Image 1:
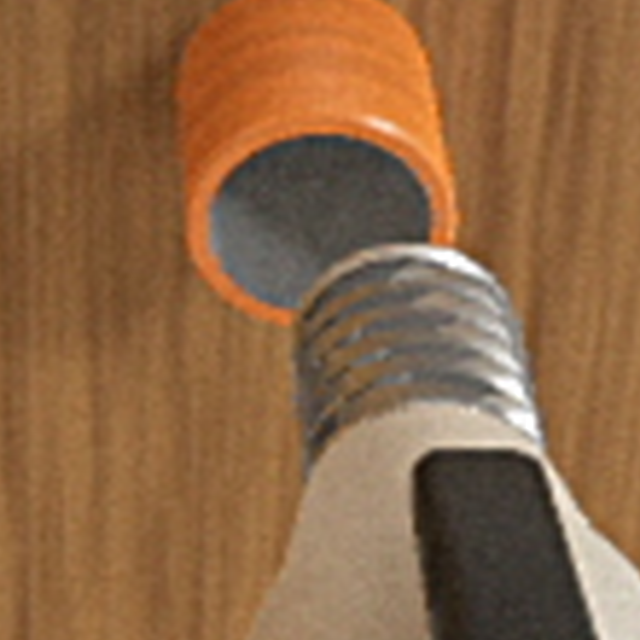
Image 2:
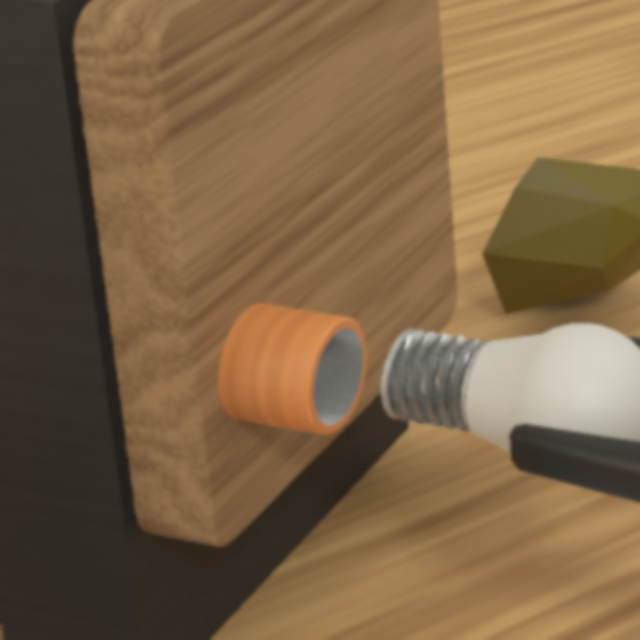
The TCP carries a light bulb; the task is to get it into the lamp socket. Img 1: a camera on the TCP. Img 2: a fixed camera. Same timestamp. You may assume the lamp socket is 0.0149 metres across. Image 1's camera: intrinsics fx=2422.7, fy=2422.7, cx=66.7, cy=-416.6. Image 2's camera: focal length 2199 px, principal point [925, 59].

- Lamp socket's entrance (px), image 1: [318, 225]
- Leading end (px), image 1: [400, 327]
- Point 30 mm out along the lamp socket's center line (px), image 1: [363, 589]
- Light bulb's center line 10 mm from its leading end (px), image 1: [420, 450]
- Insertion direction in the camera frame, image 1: [0.01, -0.42, 0.91]
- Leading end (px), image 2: [401, 373]
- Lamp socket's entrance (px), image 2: [338, 376]
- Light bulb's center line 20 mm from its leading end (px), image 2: [524, 394]
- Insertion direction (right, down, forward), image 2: [-0.96, -0.12, 0.24]
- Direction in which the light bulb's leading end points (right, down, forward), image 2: [-0.96, -0.12, 0.24]
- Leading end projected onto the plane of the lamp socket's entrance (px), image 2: [329, 360]
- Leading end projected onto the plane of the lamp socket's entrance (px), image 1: [380, 198]
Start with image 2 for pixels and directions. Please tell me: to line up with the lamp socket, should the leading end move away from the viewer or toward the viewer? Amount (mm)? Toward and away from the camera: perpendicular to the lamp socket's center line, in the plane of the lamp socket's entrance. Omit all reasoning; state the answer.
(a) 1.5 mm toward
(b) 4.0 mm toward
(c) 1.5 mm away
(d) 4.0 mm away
d
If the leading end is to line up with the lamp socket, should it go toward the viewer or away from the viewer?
Away
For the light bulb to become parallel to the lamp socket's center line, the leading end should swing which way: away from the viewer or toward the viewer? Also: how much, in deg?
0.0°
